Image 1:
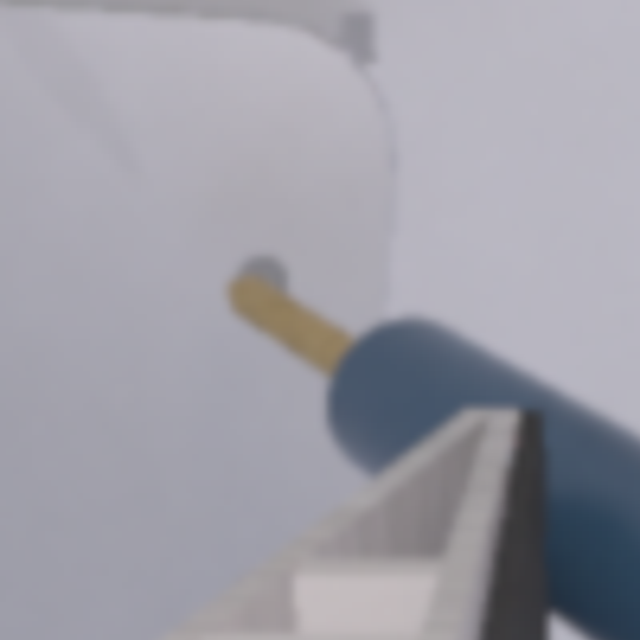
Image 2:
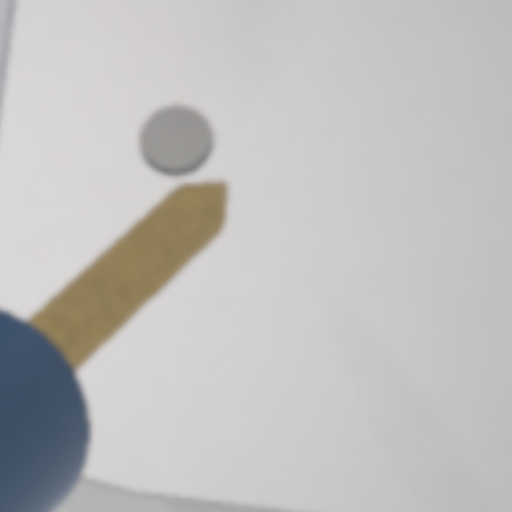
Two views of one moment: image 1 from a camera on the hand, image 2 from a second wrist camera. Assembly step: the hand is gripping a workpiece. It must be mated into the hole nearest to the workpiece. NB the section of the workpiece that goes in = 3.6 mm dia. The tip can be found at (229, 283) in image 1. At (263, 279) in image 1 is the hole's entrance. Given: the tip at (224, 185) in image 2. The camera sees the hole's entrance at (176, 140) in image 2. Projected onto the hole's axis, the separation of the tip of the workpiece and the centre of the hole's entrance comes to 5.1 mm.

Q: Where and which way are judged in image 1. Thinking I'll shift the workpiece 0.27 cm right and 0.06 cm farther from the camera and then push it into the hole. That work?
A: No. Swing the workpiece's back end 20 degrees left and 7 degrees farther from the camera, pivoting on its tip. Then make that move, and push it straight in.
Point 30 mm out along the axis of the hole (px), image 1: (247, 393)
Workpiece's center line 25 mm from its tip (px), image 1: (335, 353)
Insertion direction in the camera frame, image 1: [-0.13, -0.34, 0.93]
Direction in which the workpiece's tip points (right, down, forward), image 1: [-0.47, -0.26, 0.84]
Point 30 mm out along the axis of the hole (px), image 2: (208, 294)
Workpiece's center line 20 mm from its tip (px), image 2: (107, 294)
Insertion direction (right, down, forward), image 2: [0.13, -0.29, 0.95]
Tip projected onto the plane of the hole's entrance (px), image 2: (218, 162)
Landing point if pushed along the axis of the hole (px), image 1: (232, 267)
